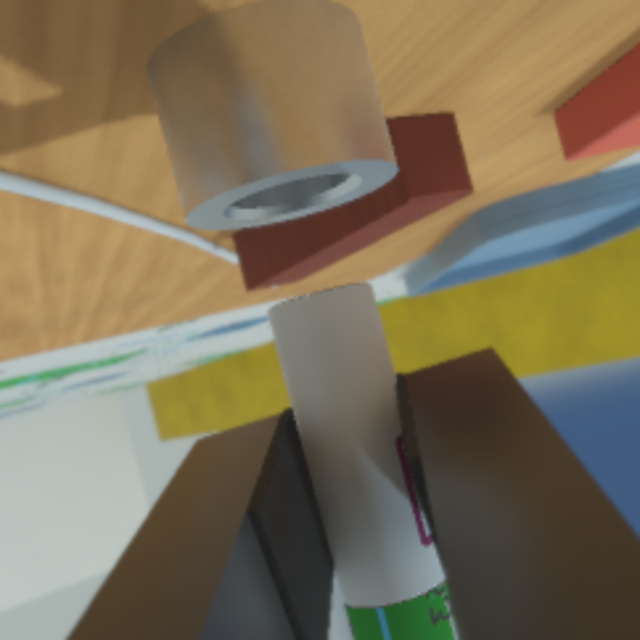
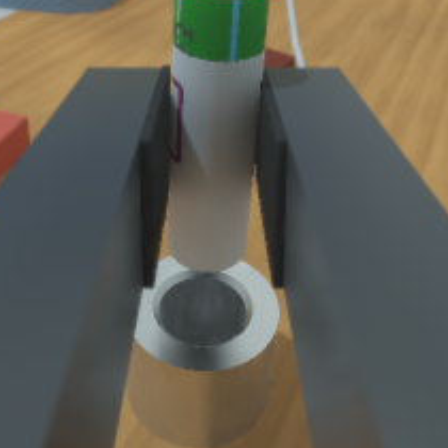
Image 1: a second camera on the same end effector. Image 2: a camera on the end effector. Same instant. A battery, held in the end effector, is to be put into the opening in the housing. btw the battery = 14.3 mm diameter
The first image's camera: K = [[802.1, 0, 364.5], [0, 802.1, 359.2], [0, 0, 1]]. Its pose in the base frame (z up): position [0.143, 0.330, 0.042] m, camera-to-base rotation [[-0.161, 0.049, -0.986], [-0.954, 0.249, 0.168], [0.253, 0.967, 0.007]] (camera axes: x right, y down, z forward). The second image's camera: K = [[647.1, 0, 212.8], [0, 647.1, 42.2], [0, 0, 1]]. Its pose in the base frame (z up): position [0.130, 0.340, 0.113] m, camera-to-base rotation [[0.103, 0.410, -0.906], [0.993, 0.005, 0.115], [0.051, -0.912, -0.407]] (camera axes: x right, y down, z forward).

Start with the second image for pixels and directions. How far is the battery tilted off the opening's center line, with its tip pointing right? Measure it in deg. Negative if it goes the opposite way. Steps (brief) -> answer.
Tip at (206, 245)
30 mm back along its center line: (215, 98)
If it were straight, that would be at (215, 98)
The difference has a component of 0.0 px right
At about 6.23 px/mm, that's 0.0 / 6.23 = 0.0 mm
Its rear end leans asin(0.0 / 30) = 0° that way
=> 0
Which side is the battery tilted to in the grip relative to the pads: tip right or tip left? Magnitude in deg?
3° left
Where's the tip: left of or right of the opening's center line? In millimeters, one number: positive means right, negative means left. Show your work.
Tip at (206, 245), opening at (202, 304)
Gap along the axis ≈ 13.1 mm
Pushed straight in, it lands at (203, 299)
Its miss has a component of 0.4 px right
Scale that way ≈ 5.36 px/mm
Offset = 0.4 / 5.36 = 0.1 mm
=> +0.1
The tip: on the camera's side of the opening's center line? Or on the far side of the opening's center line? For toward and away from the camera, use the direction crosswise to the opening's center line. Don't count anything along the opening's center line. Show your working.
The second image: tip at (206, 245), opening at (202, 304)
The first image: tip at (318, 295), opening at (293, 197)
Let g be the gap along the axis, d the offset away from the second image's camera, and s the offset to the right in the second image
s ≈ 0.1 mm
In the second image it looks 10.0 mm out along the axis: 0.69 g + 0.72 d = 10.0
In the first image it looks 13.1 mm out along the axis: 0.98 g + 0.21 d + 0.01 s = 13.1
Solving: g = 13.1 mm, d = 1.4 mm
=> far side
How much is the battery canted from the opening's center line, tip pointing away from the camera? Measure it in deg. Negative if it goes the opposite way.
0
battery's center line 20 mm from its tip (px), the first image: (357, 441)
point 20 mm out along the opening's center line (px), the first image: (331, 345)
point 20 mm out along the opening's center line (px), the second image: (208, 218)
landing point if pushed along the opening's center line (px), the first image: (293, 199)
